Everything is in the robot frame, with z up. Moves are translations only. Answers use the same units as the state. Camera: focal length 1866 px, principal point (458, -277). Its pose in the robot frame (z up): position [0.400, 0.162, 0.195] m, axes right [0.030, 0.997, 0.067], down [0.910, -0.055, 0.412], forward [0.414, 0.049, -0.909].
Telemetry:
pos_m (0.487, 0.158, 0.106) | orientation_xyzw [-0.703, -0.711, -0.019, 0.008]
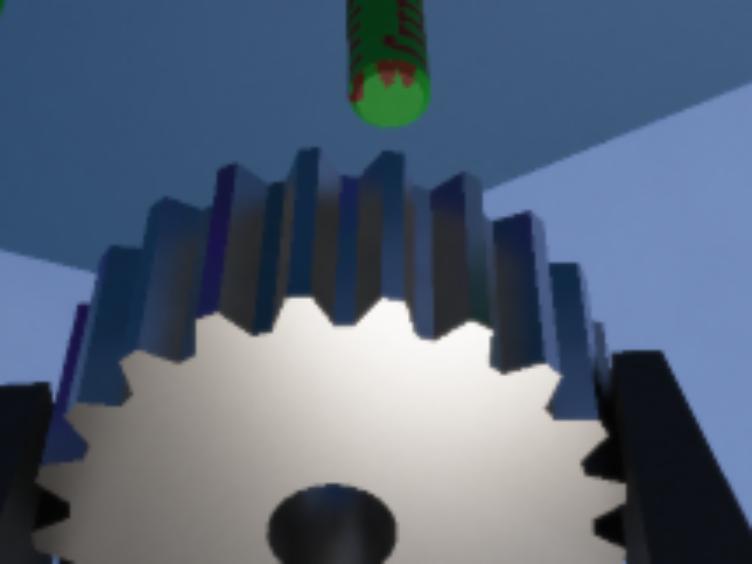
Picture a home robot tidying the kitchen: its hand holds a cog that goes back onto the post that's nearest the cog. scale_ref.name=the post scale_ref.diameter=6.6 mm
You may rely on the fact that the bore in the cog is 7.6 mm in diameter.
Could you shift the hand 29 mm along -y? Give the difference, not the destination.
(0.000, -0.029, 0.000)
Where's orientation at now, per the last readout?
[-0.703, -0.711, -0.019, 0.008]
